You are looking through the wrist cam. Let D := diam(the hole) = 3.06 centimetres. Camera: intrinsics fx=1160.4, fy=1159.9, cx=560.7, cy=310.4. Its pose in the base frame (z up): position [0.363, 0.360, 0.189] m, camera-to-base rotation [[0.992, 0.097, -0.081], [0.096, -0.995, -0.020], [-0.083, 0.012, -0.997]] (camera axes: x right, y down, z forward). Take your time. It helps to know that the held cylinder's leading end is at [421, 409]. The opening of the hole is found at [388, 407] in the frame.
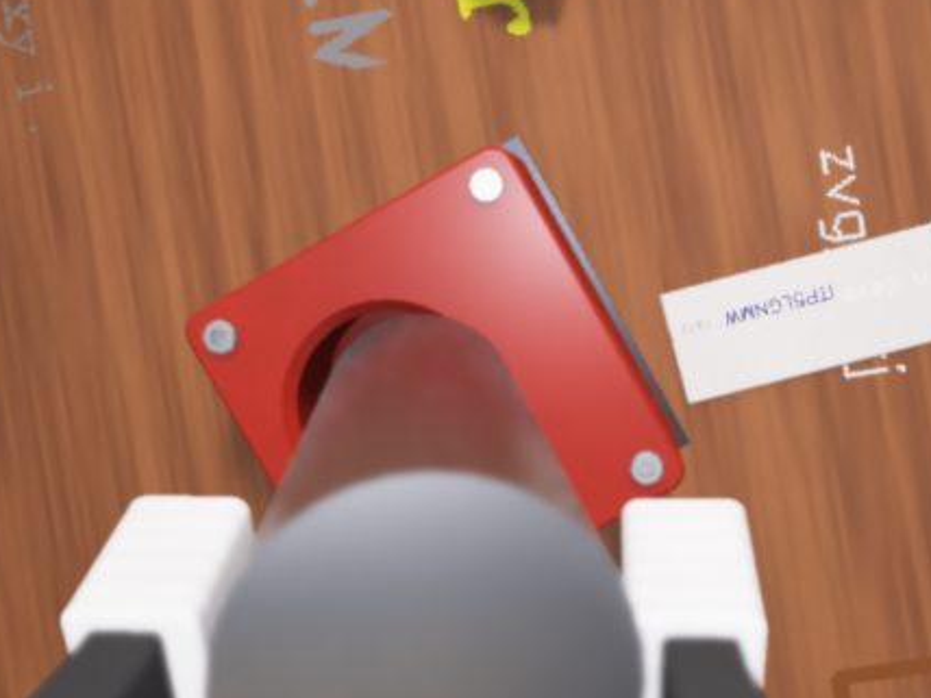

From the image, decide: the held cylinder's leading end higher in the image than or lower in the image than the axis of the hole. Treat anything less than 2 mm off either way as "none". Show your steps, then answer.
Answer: Leading end at [421, 409], hole at [388, 407]
Gap along the axis ≈ 3.5 mm
Pushed straight in, it lands at [425, 406]
Its miss has a component of 1.5 px toward the top of the picture
Scale that way ≈ 6.2 px/mm
Offset = 1.5 / 6.2 = 0.2 mm
Final answer: none
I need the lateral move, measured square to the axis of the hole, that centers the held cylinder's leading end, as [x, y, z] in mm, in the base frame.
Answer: [-5.8, -0.8, 0.3]
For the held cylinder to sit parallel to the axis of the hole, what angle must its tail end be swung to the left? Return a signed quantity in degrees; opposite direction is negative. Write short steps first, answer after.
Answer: Leading end at [421, 409]
50 mm back along its center line: [424, 491]
If it were straight, that would be at [353, 489]
The difference has a component of 70.0 px to the right
At about 8.76 px/mm, that's 70.0 / 8.76 = 8.0 mm
Its tail end leans asin(8.0 / 50) = 9° that way, so its leading end points to the left
Final answer: +9
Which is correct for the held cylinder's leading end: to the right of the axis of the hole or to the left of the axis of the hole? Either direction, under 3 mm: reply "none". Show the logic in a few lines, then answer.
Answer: Leading end at [421, 409], hole at [388, 407]
Gap along the axis ≈ 3.5 mm
Pushed straight in, it lands at [425, 406]
Its miss has a component of 36.8 px to the right
Scale that way ≈ 6.25 px/mm
Offset = 36.8 / 6.25 = 5.9 mm
Final answer: right
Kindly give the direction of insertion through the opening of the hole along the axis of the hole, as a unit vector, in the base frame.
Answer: [-0.05, 0.08, -1.00]
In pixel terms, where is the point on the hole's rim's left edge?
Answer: [293, 406]
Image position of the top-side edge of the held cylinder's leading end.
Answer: [420, 314]
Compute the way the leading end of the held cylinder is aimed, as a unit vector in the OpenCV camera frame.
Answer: [-0.12, -0.10, 0.99]
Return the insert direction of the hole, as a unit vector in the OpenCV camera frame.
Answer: [0.04, -0.10, 0.99]
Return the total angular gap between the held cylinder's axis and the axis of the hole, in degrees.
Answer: 9°
